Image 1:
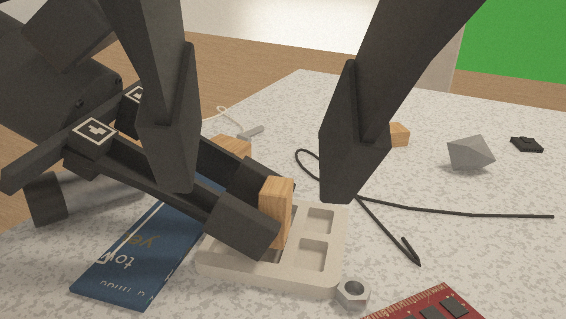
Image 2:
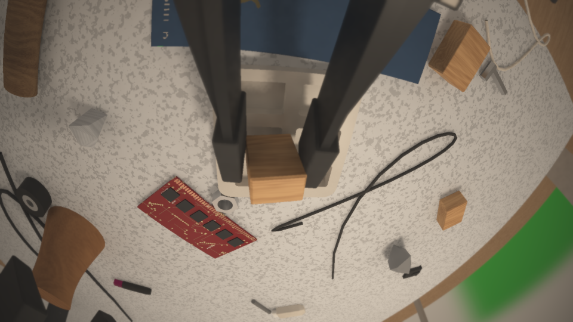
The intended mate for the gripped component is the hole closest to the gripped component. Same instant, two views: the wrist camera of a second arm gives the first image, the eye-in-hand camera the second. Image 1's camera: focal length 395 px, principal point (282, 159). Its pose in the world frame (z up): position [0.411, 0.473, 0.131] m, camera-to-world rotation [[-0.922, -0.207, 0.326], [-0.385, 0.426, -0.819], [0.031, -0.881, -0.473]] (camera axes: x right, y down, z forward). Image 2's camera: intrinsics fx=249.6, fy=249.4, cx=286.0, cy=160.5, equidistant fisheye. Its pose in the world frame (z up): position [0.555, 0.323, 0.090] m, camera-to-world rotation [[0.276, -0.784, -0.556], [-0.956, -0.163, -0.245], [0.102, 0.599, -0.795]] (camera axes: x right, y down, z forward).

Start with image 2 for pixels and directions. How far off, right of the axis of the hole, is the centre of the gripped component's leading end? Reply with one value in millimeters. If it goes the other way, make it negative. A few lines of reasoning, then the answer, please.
Leading end at (267, 146), hole at (257, 140)
Gap along the axis ≈ 3.0 mm
Pushed straight in, it lands at (267, 143)
Its miss has a component of 9.6 px right
Scale that way ≈ 1.82 px/mm
Offset = 9.6 / 1.82 = 5.3 mm
=> 5.3
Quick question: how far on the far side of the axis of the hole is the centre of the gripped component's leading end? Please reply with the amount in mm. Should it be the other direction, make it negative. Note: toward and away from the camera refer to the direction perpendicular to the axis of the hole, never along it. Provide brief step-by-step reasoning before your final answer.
Image 2: leading end at (267, 146), hole at (257, 140)
Image 1: leading end at (274, 237), hole at (269, 246)
Let g be the gap along the axis, d the offset away from image 2's camera, and s the offset to the right in image 2
s ≈ 5.3 mm
In image 2 it looks 3.0 mm out along the axis: 0.53 g + 0.85 d - 0.03 s = 3.0
In image 1 it looks 5.5 mm out along the axis: 0.76 g - 0.1 d + 0.64 s = 5.5
Solving: g = 3.0 mm, d = 1.8 mm
=> 1.8
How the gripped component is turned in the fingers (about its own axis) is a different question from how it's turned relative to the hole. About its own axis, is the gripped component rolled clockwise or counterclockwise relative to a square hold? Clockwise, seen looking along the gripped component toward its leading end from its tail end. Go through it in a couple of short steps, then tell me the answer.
Across its leading end, its midline runs from (246, 147) to (287, 145)
Square in the fingers, that would run from (246, 146) to (287, 146)
So it's rolled about 2° counterclockwise
=> Counterclockwise
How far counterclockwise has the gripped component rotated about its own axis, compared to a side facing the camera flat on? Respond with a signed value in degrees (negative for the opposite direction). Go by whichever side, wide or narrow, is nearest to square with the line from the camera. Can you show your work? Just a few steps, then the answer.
Across its leading end, its midline runs from (246, 147) to (287, 145)
Square to the camera, that would run from (247, 150) to (287, 141)
So it's rolled about 13° clockwise
=> -13
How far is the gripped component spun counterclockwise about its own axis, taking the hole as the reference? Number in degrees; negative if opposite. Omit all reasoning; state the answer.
2
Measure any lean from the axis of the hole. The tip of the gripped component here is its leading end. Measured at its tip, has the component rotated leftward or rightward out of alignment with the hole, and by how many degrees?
Leftward, 5°
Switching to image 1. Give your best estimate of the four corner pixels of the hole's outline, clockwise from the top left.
(261, 230), (288, 235), (278, 264), (248, 258)
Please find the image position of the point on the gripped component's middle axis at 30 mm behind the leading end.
(276, 193)
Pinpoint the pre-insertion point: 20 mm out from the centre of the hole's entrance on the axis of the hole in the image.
(270, 219)
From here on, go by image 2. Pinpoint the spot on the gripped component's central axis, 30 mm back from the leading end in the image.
(276, 183)
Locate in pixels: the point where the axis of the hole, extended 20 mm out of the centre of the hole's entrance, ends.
(257, 162)
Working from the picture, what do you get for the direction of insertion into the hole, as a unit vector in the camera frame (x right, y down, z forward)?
[-0.10, -0.60, 0.79]
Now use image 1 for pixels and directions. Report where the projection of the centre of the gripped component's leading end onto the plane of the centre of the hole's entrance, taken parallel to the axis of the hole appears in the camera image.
(273, 241)
